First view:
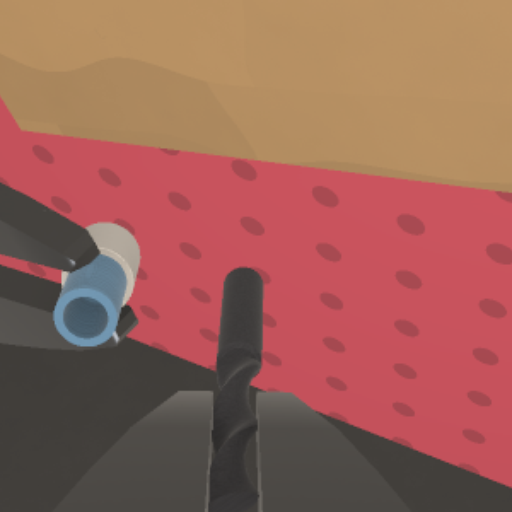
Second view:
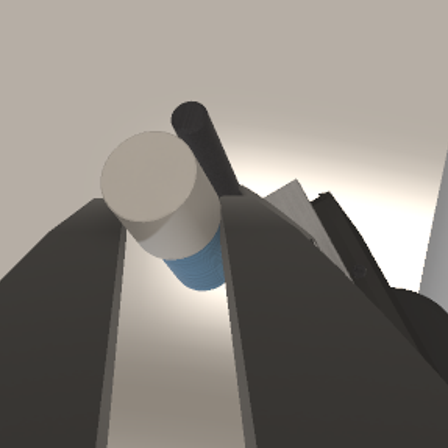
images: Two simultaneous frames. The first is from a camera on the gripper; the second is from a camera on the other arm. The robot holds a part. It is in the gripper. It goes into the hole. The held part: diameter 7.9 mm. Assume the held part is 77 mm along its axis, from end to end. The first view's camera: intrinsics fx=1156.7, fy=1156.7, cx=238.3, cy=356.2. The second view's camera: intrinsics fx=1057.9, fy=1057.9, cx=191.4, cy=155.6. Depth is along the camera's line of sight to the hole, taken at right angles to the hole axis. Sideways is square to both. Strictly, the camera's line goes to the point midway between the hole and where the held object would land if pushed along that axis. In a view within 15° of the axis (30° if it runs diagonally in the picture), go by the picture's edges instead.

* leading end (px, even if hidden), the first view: [243, 283]
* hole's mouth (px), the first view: [85, 317]
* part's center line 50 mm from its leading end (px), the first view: [236, 408]
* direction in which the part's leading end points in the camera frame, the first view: [0.03, -0.46, 0.89]
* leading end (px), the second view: [188, 115]
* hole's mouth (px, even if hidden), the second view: [205, 258]
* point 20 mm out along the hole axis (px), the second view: [229, 292]
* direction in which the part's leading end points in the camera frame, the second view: [-0.23, -0.47, -0.85]
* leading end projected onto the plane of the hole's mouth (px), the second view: [184, 108]
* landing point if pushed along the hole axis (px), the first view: [243, 278]

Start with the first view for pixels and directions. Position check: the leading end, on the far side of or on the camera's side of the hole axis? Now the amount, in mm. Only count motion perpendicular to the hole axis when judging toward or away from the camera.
camera's side, 15 mm

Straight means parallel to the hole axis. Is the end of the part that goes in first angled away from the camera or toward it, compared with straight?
toward

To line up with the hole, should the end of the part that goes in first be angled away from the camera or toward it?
away

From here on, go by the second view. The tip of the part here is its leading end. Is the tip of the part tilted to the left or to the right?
The tip is tilted to the right.

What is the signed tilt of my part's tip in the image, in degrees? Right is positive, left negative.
2°

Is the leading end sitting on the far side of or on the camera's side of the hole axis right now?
far side
